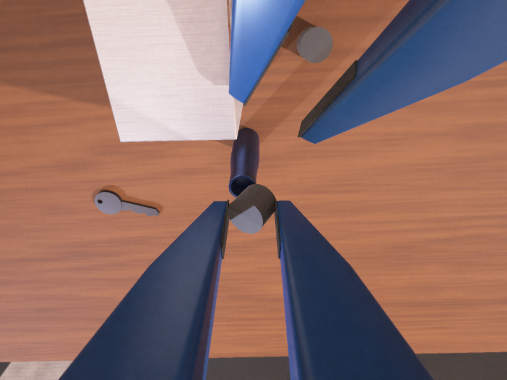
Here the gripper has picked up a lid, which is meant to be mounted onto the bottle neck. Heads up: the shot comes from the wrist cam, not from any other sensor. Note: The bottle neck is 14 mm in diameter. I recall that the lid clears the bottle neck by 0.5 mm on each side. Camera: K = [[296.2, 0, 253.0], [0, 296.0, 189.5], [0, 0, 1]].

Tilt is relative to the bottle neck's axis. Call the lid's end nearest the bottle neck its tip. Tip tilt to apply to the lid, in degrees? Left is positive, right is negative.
+26°

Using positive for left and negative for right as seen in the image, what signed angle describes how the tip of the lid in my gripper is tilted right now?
-26°

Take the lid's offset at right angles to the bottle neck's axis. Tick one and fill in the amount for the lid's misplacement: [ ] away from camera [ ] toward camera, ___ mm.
Away from camera, 3 mm

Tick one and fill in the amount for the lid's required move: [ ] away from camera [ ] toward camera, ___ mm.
Toward camera, 3 mm

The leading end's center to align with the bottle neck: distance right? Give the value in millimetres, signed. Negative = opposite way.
-9

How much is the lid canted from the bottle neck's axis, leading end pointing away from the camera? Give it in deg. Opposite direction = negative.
-2

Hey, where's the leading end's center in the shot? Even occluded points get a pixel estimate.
(260, 200)

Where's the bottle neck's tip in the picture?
(242, 187)

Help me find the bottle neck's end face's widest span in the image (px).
28 px

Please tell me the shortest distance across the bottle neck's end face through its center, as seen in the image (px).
24 px

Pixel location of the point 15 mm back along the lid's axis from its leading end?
(245, 216)

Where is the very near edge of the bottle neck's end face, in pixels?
(242, 175)

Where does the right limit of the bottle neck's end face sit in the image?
(256, 188)

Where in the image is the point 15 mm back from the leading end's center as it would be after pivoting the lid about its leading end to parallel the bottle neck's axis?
(260, 217)

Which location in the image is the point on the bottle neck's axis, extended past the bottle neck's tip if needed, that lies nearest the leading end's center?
(241, 193)

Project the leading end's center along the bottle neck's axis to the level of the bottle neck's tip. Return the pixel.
(260, 194)
